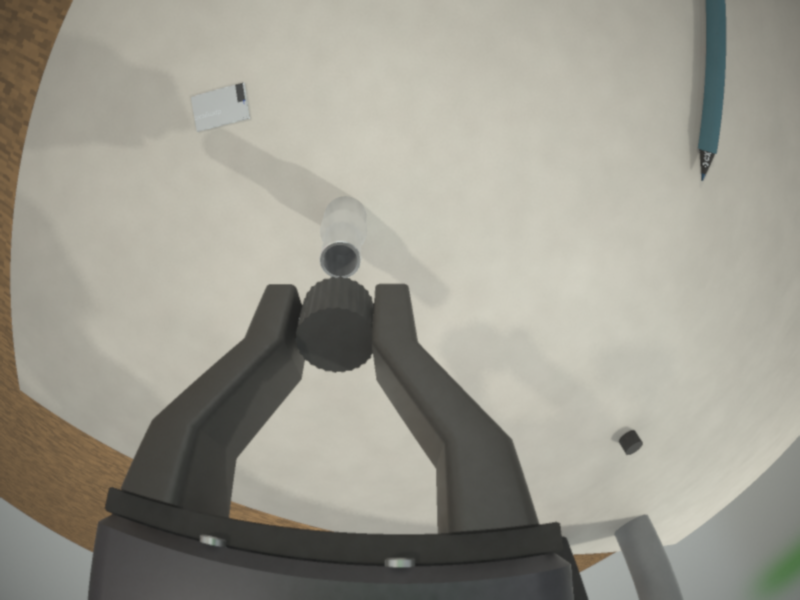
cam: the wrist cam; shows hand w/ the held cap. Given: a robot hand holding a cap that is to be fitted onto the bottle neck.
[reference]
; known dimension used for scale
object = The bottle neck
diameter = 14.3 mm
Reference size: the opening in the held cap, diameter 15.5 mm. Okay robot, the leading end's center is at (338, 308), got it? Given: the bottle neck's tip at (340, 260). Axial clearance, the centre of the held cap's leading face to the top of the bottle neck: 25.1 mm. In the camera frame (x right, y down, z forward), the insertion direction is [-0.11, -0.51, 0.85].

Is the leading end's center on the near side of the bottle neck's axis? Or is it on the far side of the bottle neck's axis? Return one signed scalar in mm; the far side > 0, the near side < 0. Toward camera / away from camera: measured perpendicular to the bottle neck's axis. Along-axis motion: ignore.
3.2

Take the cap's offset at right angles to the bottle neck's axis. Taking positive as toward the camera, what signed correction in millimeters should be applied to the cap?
+3.2 mm

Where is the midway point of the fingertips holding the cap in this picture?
(339, 310)

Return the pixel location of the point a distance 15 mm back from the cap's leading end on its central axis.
(336, 340)

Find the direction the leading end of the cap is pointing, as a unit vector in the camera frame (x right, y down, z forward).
[-0.11, -0.51, 0.85]

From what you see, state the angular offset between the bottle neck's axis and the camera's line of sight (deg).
25°

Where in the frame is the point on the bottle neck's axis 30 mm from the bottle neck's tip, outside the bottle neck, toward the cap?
(335, 307)

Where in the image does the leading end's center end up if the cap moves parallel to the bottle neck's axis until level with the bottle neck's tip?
(341, 269)

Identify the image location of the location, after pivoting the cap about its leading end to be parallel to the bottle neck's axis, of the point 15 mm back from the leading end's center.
(336, 340)

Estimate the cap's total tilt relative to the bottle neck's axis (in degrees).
0°
